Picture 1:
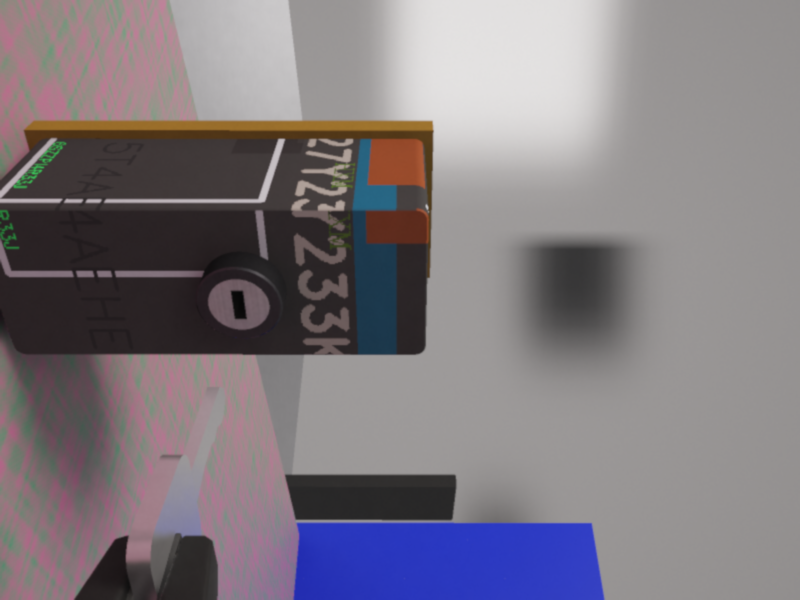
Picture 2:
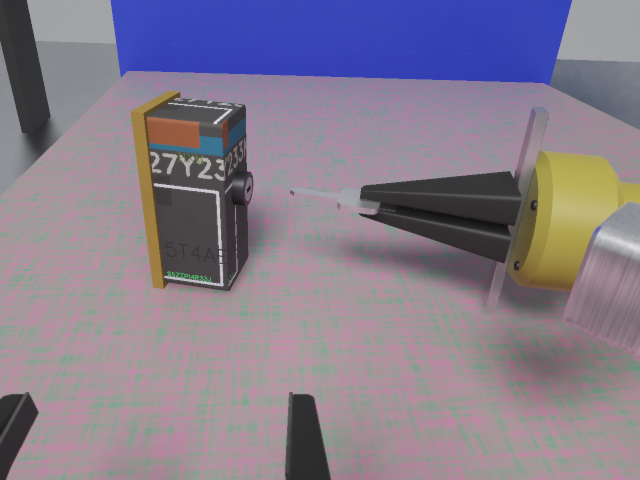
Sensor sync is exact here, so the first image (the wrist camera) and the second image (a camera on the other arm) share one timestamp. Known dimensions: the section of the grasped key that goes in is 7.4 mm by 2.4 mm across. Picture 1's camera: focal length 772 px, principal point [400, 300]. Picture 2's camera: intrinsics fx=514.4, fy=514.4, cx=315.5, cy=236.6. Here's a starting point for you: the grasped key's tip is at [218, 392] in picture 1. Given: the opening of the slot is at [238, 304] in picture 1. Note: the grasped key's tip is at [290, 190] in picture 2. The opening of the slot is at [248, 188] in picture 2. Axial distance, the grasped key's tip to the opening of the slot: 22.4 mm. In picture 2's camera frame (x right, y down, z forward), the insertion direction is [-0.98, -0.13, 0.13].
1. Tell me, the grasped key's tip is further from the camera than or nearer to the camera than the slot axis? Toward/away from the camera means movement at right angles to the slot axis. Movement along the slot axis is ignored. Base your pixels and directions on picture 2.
further
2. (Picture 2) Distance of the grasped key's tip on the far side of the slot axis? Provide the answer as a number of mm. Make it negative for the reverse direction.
5.7
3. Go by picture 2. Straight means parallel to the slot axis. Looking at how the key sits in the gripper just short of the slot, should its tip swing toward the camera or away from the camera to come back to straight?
Its tip should swing 3° toward the camera.
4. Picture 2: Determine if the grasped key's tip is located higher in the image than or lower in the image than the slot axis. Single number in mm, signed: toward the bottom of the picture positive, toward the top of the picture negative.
-1.8
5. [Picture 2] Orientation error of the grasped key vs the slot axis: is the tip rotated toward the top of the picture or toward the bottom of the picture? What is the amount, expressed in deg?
up, 2 degrees
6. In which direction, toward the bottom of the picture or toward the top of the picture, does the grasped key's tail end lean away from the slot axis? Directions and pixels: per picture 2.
down
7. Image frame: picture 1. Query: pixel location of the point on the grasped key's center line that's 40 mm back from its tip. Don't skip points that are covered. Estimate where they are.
[166, 550]
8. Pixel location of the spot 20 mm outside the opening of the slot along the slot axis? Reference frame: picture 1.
[221, 361]
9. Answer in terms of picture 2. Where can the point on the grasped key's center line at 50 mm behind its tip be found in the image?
[380, 204]
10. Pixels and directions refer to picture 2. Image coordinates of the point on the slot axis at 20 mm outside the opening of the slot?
[284, 193]
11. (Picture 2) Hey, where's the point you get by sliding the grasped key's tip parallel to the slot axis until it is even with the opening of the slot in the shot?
[251, 186]
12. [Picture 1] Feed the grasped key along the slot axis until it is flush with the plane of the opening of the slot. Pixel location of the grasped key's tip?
[238, 326]
